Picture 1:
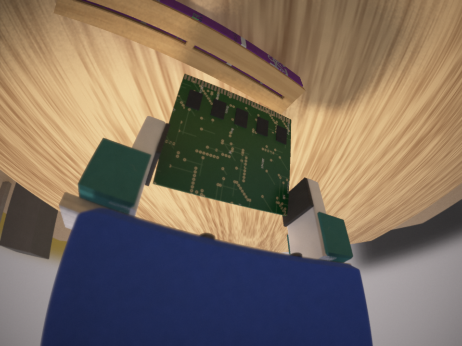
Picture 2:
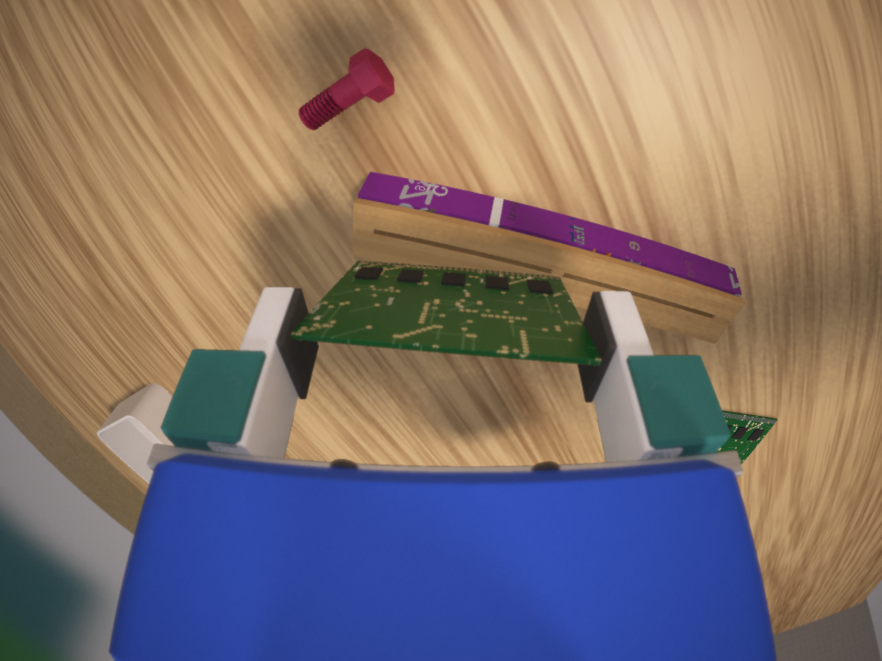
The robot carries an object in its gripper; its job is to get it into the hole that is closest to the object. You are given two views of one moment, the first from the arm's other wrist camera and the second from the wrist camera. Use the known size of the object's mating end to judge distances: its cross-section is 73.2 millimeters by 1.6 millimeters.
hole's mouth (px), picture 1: [243, 73]
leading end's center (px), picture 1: [242, 97]
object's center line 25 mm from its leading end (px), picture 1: [237, 133]
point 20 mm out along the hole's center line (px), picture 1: [249, 90]
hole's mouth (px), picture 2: [462, 251]
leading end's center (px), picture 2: [457, 269]
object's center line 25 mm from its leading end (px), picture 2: [453, 293]
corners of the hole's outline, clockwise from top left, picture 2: [375, 230], [549, 269], [547, 274], [375, 234]
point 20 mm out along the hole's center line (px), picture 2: [454, 282]
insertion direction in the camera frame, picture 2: [0.17, -0.71, 0.69]
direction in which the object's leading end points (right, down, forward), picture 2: [0.08, -0.41, 0.91]
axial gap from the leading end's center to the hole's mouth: 20 mm
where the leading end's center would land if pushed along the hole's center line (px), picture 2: [465, 238]
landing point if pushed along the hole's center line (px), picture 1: [237, 80]

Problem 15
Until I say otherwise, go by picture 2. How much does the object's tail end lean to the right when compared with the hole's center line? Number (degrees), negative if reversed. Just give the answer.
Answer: +1

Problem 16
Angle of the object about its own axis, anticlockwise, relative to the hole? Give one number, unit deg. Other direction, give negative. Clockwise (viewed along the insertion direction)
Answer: +8

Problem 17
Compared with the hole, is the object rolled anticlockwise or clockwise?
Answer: anticlockwise

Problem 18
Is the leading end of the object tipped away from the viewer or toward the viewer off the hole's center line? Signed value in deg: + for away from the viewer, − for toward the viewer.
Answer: +22

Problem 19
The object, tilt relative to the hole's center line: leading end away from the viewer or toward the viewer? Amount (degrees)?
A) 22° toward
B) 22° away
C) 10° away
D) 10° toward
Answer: B

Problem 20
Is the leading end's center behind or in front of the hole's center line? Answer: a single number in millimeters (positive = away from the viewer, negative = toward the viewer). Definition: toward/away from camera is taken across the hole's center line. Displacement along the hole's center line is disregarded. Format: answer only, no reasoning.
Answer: -6

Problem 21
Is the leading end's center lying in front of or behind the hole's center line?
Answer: in front

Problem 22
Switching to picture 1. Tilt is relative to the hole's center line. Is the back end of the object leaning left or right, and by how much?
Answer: Left, 18°

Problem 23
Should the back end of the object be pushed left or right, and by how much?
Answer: Right, 18°

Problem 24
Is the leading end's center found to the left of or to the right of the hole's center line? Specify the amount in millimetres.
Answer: 5 mm left
